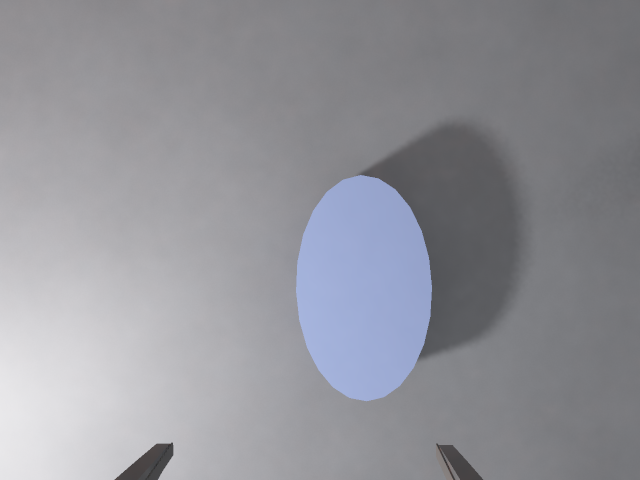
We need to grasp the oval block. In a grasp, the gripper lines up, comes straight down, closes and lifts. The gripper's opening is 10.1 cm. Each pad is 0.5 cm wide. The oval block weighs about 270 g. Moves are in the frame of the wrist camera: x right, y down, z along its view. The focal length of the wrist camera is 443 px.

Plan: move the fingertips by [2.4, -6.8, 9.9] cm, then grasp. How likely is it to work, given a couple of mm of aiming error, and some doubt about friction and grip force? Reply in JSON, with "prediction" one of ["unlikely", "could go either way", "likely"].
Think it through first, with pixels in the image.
Open fingertips: [266, 260] and [433, 260]
Their height above the table: 2.2 cm
Way in: clear.
The fingers overlap it by 1.7 cm from their tips.
Width at the pads: 7.5 cm
Once gripped, the pads press on it about 5° from head-on.
Weight: about 270 g
Center of mass: [361, 284], 1.5 cm horizontally from the middle of where it's gripped
The pads can hold that.
Answer: {"prediction": "likely"}

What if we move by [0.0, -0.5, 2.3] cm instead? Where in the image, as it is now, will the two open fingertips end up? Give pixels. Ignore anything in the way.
[190, 411] and [421, 412]

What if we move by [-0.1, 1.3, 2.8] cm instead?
[191, 447] and [416, 448]

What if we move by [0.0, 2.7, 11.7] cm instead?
[232, 405] and [387, 406]

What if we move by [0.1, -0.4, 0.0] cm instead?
[176, 437] and [439, 438]

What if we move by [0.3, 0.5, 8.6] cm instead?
[228, 387] and [402, 387]

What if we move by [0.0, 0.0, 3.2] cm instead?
[196, 415] and [417, 416]

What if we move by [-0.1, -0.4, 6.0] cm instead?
[209, 387] and [403, 388]
